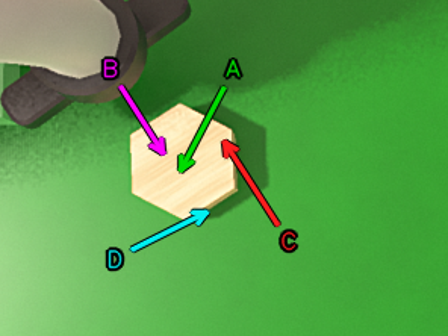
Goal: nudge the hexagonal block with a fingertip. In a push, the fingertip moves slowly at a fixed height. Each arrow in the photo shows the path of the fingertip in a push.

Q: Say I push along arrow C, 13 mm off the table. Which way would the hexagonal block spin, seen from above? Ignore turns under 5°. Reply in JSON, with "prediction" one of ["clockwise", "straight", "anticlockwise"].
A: {"prediction": "anticlockwise"}
